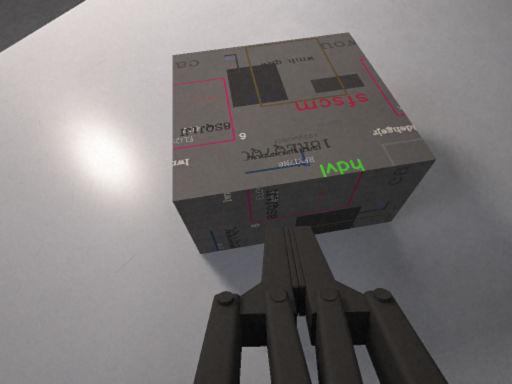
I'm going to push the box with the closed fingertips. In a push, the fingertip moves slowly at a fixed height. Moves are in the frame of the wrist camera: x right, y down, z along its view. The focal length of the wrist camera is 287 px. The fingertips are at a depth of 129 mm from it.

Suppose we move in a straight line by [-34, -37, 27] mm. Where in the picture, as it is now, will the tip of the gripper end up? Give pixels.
[219, 161]

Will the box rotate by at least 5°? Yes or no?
Yes
